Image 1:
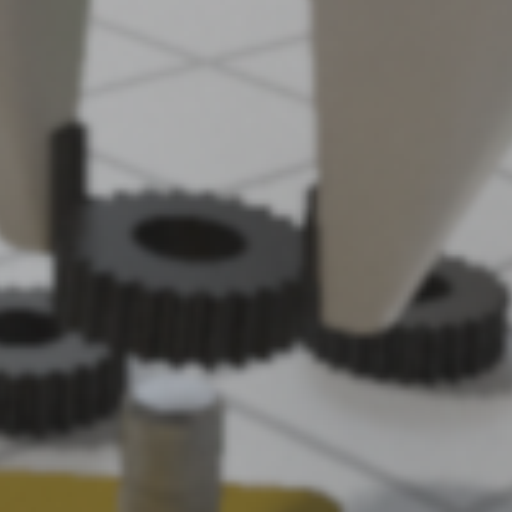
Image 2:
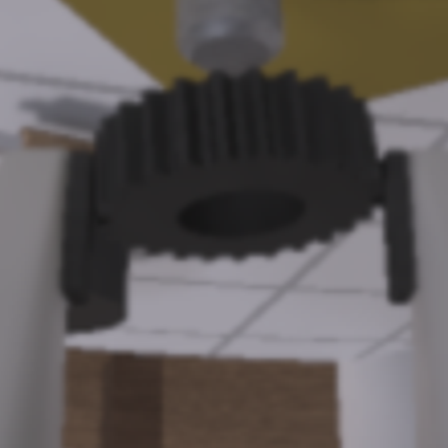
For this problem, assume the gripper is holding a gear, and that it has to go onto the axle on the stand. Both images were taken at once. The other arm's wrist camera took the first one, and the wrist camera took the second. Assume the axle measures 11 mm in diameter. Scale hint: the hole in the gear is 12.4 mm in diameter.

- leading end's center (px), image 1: [181, 312]
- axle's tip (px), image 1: [175, 393]
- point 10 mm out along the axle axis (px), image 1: [179, 306]
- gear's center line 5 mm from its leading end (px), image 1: [185, 268]
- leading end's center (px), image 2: [234, 135]
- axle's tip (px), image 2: [231, 55]
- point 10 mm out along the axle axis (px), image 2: [233, 143]
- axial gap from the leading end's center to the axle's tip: 0.92 cm
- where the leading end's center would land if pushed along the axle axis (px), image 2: [231, 54]
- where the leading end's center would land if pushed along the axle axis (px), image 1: [176, 392]

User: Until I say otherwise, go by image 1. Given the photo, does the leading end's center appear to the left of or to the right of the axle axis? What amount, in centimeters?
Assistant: right, 0.02 cm
